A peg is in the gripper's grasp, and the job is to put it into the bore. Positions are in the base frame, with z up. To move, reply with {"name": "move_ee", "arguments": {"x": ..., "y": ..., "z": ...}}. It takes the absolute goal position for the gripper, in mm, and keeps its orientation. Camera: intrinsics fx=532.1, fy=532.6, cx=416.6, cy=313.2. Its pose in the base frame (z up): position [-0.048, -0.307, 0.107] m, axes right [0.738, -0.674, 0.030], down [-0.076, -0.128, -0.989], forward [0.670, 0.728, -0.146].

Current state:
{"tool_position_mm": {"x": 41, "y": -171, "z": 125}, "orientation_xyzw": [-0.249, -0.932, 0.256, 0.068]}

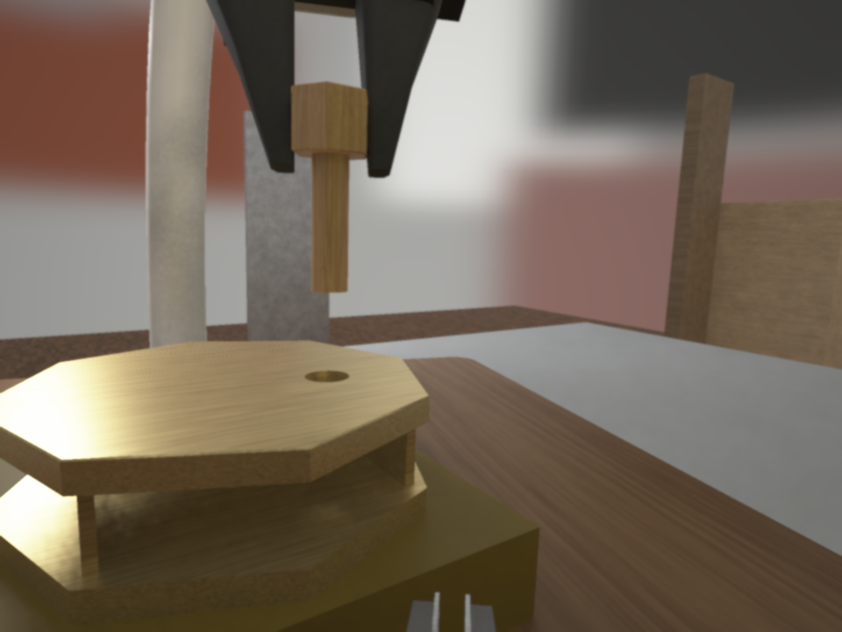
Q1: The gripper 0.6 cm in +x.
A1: {"name": "move_ee", "arguments": {"x": 47, "y": -171, "z": 125}}
